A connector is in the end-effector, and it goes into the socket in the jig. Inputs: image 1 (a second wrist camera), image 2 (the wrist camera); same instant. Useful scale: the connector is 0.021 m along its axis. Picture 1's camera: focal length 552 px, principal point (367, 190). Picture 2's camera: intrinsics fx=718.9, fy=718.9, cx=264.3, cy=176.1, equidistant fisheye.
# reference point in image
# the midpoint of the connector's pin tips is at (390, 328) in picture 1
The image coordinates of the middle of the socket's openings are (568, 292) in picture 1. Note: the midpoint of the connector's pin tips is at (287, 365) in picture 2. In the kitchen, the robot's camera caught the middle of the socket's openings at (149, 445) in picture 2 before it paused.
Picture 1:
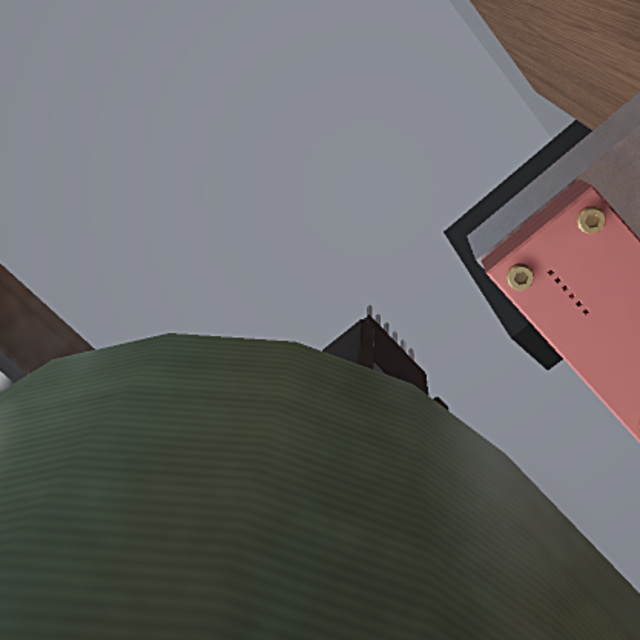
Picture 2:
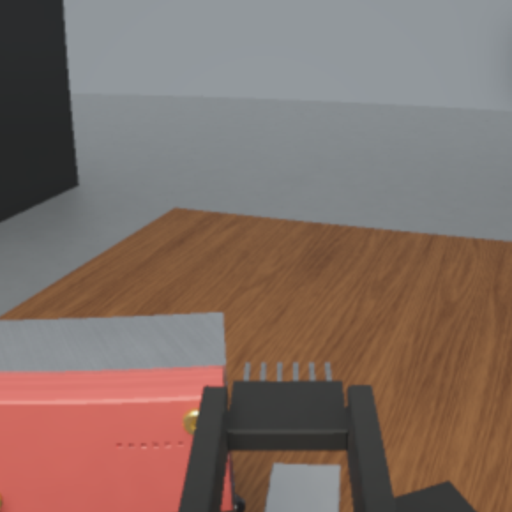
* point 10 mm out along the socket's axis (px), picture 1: (581, 308)
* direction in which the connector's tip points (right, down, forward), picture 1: [0.03, -0.25, 0.97]
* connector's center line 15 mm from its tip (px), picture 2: (287, 416)
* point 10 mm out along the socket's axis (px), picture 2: (146, 475)
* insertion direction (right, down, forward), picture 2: [-0.08, -0.27, 0.96]
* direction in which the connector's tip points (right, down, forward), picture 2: [0.03, -0.25, 0.97]
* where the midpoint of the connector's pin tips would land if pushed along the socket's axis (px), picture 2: (275, 305)
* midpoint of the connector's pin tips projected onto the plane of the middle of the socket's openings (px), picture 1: (394, 291)
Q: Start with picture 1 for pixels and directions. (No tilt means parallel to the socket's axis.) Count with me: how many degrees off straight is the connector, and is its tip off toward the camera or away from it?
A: 6 degrees, toward the camera.
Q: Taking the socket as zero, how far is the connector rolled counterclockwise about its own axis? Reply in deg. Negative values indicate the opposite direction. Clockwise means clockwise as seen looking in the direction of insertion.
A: -1
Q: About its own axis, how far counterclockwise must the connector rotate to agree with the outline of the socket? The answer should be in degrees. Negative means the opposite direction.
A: 1
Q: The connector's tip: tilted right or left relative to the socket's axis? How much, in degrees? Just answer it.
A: 1° left
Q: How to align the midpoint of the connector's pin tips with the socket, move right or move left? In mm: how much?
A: 39 mm right
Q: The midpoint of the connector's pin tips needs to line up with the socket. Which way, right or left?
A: right
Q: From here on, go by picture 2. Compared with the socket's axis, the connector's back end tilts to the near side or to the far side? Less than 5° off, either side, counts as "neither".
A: neither
